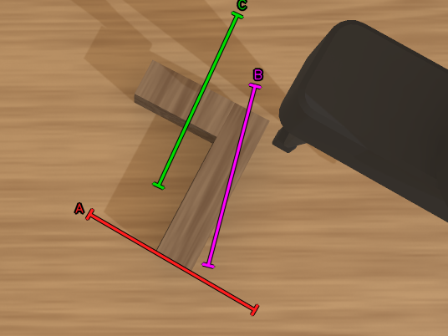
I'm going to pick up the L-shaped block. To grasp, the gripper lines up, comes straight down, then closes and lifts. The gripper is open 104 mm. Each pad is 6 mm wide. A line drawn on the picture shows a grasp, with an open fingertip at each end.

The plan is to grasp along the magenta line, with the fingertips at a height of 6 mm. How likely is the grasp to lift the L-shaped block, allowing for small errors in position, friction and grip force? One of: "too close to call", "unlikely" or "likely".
unlikely
